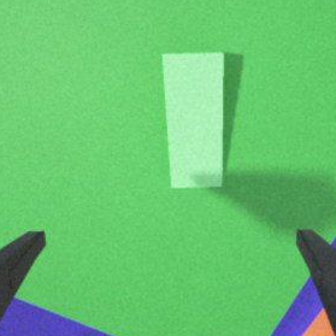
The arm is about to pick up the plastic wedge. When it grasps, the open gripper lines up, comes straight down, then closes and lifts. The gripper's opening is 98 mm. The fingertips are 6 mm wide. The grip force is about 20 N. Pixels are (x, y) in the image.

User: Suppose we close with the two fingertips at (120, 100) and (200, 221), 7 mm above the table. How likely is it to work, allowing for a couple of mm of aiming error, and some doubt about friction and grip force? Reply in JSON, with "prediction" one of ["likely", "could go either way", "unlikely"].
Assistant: {"prediction": "unlikely"}
